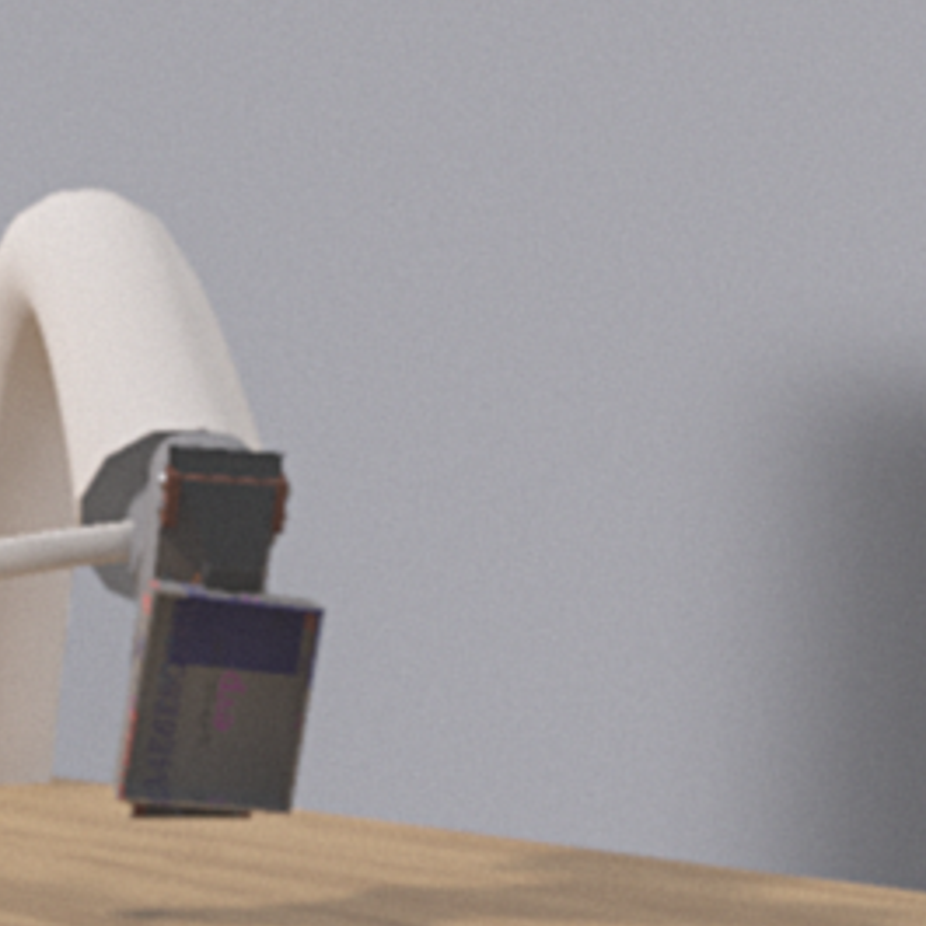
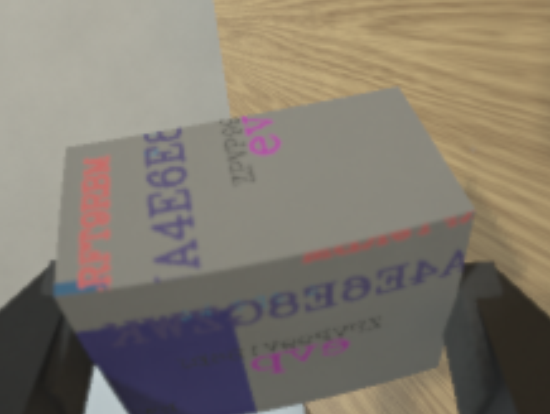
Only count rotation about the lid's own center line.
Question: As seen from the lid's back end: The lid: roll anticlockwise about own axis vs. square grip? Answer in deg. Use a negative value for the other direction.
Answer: 4
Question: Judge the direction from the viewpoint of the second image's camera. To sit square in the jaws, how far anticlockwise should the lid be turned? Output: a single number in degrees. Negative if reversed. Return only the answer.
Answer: -4
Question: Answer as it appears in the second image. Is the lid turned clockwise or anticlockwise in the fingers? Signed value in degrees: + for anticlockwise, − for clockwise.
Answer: 4
